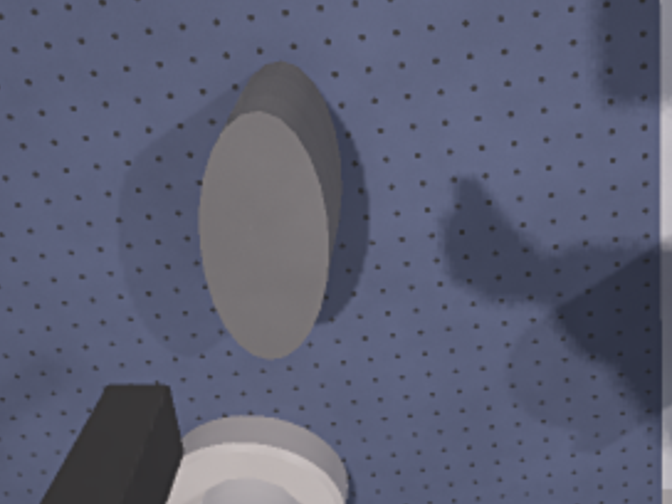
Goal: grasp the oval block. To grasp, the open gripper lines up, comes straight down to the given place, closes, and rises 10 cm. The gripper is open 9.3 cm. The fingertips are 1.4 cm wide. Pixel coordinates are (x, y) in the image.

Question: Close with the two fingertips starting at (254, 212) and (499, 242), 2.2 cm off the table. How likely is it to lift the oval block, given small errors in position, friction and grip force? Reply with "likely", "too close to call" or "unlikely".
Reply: unlikely
